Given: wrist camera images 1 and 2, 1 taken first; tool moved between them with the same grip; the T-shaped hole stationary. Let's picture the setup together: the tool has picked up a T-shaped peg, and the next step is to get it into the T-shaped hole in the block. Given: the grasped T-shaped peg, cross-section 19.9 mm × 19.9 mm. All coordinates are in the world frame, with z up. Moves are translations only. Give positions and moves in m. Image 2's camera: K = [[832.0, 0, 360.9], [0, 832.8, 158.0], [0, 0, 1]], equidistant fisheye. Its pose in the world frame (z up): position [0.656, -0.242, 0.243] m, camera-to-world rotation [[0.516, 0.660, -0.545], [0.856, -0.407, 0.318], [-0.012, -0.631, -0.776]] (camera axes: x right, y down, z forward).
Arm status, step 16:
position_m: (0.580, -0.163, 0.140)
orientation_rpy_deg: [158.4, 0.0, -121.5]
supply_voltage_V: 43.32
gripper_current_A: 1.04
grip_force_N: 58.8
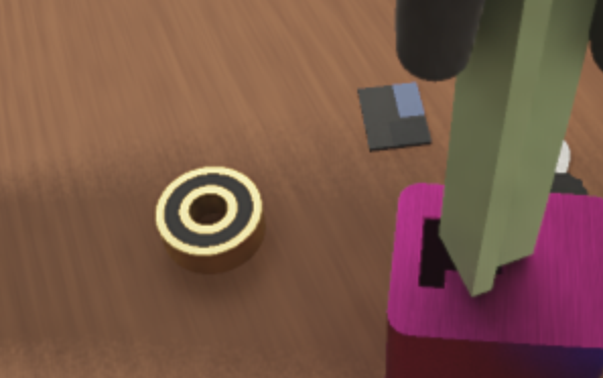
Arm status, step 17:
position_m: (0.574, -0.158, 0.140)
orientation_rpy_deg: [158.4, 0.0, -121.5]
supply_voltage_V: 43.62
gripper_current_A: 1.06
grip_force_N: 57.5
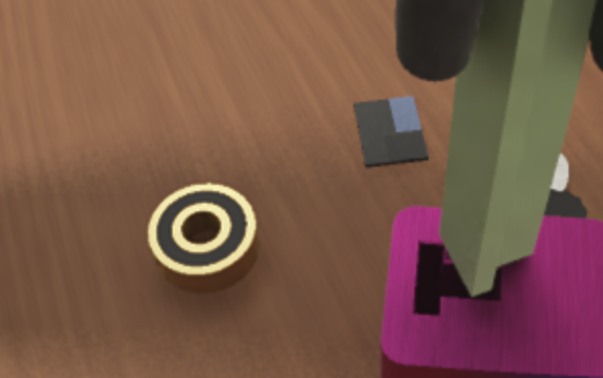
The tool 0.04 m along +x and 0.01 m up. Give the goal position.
(0.614, -0.158, 0.150)
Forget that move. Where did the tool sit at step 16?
(0.580, -0.163, 0.140)
